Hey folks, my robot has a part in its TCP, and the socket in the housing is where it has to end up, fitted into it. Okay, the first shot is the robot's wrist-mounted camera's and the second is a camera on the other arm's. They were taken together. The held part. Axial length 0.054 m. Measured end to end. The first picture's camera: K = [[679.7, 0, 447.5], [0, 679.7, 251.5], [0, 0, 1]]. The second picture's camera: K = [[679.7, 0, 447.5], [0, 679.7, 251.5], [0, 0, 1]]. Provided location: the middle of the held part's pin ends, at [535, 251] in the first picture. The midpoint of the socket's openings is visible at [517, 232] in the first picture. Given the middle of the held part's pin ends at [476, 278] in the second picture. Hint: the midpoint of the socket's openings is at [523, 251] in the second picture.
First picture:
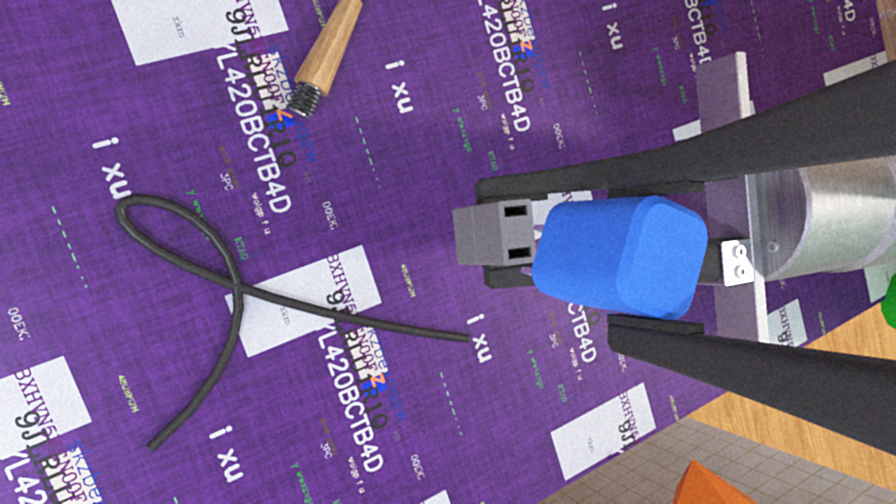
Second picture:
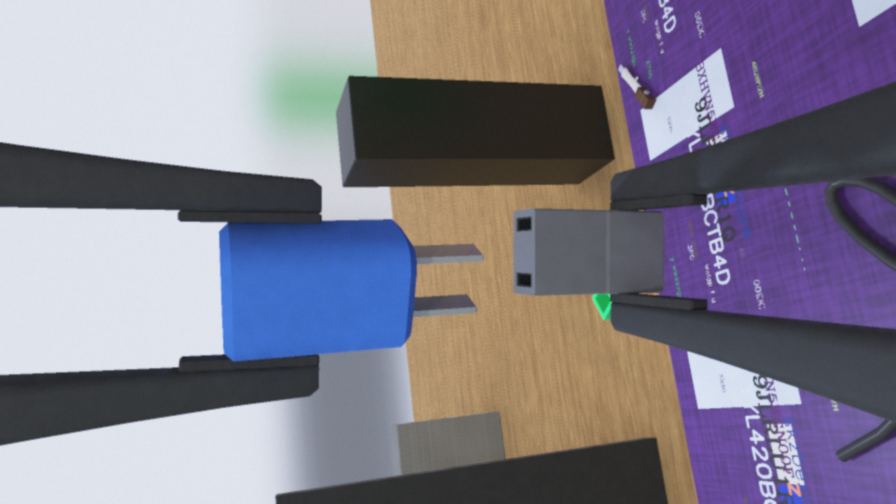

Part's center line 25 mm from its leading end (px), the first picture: [587, 254]
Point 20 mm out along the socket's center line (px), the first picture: [554, 229]
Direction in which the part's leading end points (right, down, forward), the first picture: [-0.41, -0.03, 0.91]
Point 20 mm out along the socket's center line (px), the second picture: [440, 251]
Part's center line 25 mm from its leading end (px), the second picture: [366, 283]
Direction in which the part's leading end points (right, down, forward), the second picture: [0.95, -0.04, 0.32]
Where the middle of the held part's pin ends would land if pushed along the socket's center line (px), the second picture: [521, 277]
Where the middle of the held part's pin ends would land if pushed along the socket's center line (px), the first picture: [516, 251]
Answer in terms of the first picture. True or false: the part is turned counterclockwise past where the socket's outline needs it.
False
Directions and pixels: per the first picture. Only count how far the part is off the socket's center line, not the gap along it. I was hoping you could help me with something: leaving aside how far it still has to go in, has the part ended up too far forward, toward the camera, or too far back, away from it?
forward
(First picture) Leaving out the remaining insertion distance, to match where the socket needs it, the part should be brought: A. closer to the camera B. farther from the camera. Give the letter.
B
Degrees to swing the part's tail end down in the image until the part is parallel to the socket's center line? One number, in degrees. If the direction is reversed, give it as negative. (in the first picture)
-2
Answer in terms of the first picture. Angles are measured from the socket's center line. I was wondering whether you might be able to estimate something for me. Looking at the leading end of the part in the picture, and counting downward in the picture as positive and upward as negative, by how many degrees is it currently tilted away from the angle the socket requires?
-2°
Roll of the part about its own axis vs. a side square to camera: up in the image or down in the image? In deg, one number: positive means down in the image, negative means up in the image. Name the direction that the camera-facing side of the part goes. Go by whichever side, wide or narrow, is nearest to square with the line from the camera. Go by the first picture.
-15
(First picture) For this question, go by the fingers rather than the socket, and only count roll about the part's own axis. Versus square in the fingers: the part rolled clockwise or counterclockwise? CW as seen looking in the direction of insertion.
Clockwise
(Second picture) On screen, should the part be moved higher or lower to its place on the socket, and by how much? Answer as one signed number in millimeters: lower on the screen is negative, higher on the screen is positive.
+6 mm
